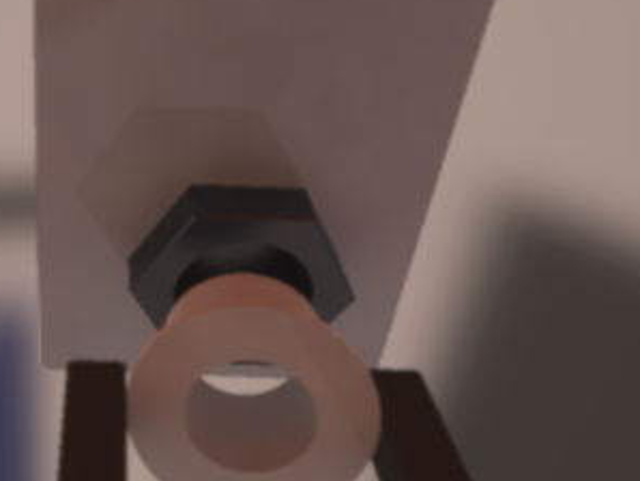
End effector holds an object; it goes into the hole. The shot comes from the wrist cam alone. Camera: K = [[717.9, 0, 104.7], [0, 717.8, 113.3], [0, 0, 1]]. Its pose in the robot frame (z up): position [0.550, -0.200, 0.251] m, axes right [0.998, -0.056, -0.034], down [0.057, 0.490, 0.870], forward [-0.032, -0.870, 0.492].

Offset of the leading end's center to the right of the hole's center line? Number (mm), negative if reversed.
-1.8

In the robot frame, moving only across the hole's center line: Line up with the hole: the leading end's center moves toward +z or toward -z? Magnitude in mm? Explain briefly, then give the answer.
Move to the right ≈ 1.8 mm, along [0.96, -0.04, -0.27]
Move away from the viewer ≈ 7.5 mm, along [0.27, -0.01, 0.96]
z: 1.8 × -0.27 + 7.5 × 0.96 = 6.7 mm
Answer: +z, 6.7 mm

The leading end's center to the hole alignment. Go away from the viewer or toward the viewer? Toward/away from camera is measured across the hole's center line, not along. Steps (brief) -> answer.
Leading end at [243, 345], hole at [242, 296]
Gap along the axis ≈ 20.0 mm
Pushed straight in, it lands at [228, 272]
Its miss has a component of 26.3 px toward the viewer
Scale that way ≈ 3.52 px/mm
Offset = 26.3 / 3.52 = 7.5 mm
Answer: away

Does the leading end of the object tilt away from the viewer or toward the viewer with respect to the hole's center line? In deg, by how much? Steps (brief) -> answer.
If it were straight, the object would be seen about 48° from end-on
It's seen about 34° from end-on
Its tail end leans 48 - 34 = 14° toward the viewer, so its leading end points away from the viewer
Answer: away, 14°

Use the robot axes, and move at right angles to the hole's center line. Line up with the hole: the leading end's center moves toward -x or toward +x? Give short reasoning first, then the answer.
Move to the right ≈ 1.8 mm, along [0.96, -0.04, -0.27]
Move away from the viewer ≈ 7.5 mm, along [0.27, -0.01, 0.96]
x: 1.8 × 0.96 + 7.5 × 0.27 = 3.8 mm
Answer: +x

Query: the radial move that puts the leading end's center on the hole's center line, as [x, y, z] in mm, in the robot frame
[3.8, -0.1, 6.7]

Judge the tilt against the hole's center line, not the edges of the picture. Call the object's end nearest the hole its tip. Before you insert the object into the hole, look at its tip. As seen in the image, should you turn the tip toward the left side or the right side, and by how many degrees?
The left side, 3 degrees

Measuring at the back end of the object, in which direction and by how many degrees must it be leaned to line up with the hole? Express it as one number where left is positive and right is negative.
-3°

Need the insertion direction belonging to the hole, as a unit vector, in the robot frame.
[-0.04, -1.00, 0.00]
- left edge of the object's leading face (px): [164, 355]
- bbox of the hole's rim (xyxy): [172, 242, 313, 346]
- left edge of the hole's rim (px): [174, 307]
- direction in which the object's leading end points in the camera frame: [0.13, -0.28, 0.95]
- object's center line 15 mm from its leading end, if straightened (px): [256, 414]
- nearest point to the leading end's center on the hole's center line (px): [258, 371]
